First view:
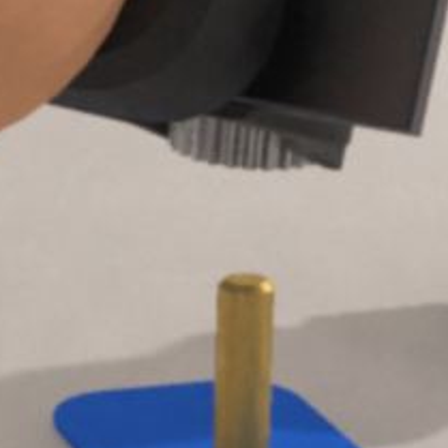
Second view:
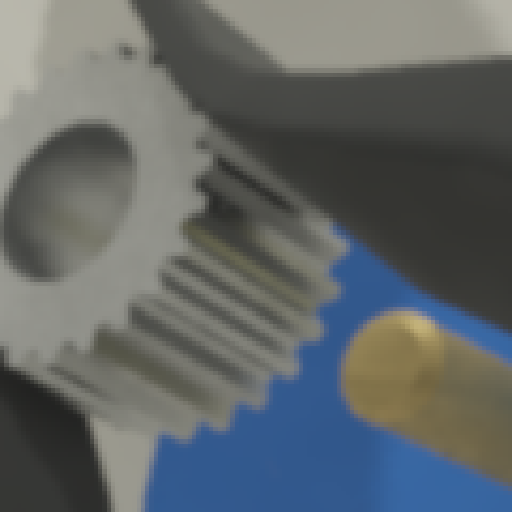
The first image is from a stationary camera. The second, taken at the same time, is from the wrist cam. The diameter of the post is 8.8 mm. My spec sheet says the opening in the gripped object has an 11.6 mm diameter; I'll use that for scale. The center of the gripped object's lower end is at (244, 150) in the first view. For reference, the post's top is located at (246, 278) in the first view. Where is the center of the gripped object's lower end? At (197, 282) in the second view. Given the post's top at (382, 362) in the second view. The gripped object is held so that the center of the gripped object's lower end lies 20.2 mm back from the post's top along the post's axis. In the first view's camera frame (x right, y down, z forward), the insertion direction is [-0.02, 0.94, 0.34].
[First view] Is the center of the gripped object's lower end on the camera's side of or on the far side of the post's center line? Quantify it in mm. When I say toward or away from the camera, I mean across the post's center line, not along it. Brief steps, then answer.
The first view: leading end at (244, 150), post at (246, 278)
The second view: leading end at (197, 282), post at (382, 362)
Let g be the gap along the axis, d the offset away from the first view's camera, and s the offset to the right in the first view
s ≈ -0.8 mm
In the first view it looks 19.4 mm out along the axis: 0.96 g + 0.29 d = 19.4
In the second view it looks 13.1 mm out along the axis: 0.63 g + 0.77 d - 0.01 s = 13.1
Solving: g = 20.0 mm, d = 0.6 mm
=> 0.6 mm to the far side
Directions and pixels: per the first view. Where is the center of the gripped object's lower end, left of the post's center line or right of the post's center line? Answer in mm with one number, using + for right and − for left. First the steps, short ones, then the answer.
Leading end at (244, 150), post at (246, 278)
Gap along the axis ≈ 20.2 mm
Pushed straight on, it lands at (241, 278)
Its miss has a component of 4.9 px left
Scale that way ≈ 6.48 px/mm
Offset = 4.9 / 6.48 = 0.8 mm
=> -0.8
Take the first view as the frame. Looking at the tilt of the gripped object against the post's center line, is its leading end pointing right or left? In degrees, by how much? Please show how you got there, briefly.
Leading end at (244, 150)
10 mm back along its center line: (250, 86)
If it were straight, that would be at (246, 85)
The difference has a component of 4.2 px right
At about 6.64 px/mm, that's 4.2 / 6.64 = 0.6 mm
Its back end leans asin(0.6 / 10) = 3° that way, so its leading end points left
=> 3° left
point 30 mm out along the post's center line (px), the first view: (251, 87)
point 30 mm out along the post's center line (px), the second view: (110, 225)
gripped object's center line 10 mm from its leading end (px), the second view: (105, 225)
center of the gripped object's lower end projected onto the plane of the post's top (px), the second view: (374, 370)
